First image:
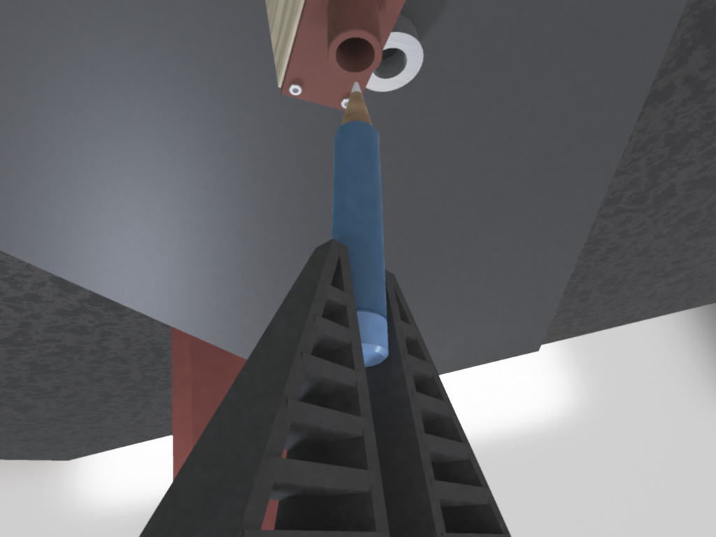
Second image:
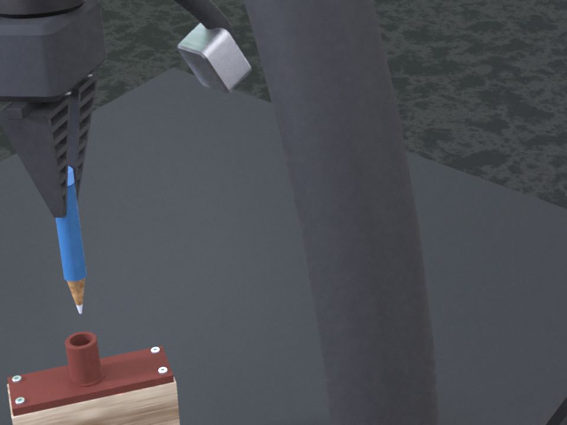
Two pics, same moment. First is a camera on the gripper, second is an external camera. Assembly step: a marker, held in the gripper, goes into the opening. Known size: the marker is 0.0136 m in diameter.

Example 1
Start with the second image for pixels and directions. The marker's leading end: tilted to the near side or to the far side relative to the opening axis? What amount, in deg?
near side, 3°
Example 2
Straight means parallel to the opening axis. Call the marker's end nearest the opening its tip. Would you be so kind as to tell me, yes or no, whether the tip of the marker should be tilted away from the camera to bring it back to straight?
Yes
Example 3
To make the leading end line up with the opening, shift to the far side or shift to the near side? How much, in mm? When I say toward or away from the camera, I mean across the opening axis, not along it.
near side, 1 mm
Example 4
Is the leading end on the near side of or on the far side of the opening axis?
far side
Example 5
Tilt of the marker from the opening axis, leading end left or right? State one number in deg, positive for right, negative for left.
-1
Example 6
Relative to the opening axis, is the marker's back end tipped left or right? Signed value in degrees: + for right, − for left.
1
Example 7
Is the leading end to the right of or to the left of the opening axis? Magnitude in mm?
right, 2 mm
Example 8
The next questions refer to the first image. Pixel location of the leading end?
[356, 83]
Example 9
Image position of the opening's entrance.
[355, 55]
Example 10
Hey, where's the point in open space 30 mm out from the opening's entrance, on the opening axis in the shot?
[359, 115]
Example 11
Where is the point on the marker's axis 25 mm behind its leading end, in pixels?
[356, 137]
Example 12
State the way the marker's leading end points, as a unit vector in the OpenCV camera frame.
[-0.01, -0.86, 0.51]
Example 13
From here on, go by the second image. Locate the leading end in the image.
[80, 313]
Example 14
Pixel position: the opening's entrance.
[80, 339]
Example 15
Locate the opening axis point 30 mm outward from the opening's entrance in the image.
[74, 298]
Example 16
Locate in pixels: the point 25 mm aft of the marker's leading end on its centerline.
[75, 276]
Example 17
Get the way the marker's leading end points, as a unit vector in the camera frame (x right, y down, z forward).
[0.05, 0.92, 0.40]
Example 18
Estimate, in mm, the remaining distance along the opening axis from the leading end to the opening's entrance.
18 mm
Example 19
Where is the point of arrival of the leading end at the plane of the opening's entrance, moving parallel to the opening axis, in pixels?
[84, 338]
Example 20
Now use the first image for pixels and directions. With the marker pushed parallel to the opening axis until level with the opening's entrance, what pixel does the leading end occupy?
[354, 48]
